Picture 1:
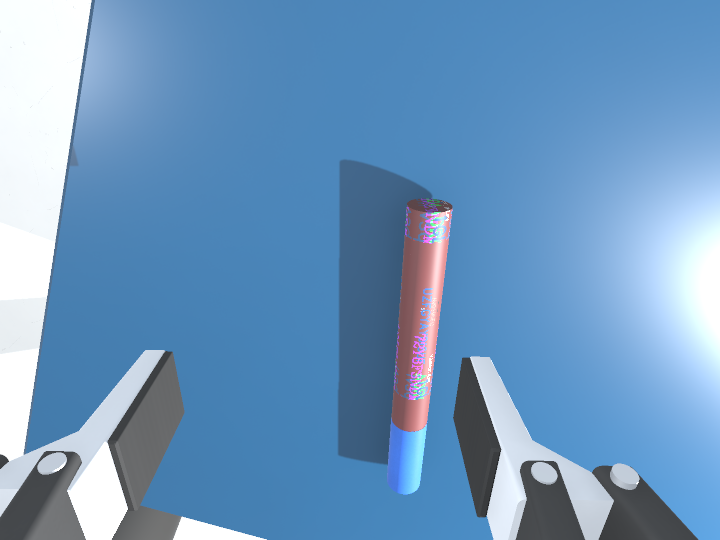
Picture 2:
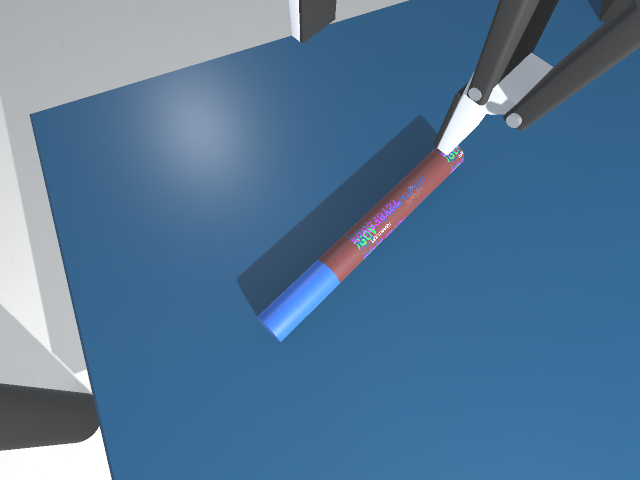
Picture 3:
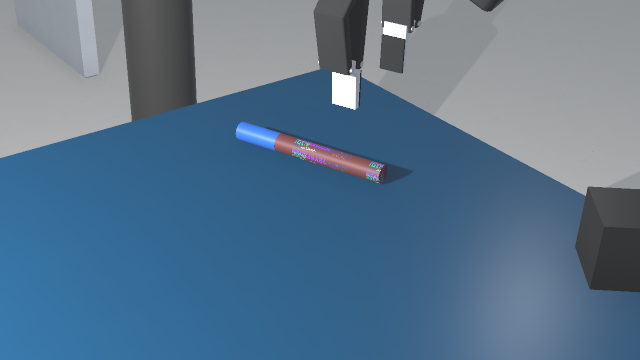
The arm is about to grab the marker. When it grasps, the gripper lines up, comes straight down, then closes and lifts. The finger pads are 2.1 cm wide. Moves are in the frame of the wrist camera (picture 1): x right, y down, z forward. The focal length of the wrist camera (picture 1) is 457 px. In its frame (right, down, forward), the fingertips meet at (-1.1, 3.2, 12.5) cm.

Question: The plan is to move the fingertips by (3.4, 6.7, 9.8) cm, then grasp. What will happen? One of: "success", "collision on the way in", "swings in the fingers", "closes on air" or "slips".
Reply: success

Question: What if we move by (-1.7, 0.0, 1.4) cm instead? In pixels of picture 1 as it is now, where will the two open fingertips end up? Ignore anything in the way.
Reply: (140, 371) and (390, 376)

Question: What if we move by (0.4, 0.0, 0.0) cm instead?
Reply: (194, 382) and (471, 388)

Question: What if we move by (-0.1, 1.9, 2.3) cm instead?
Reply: (203, 422) and (438, 427)
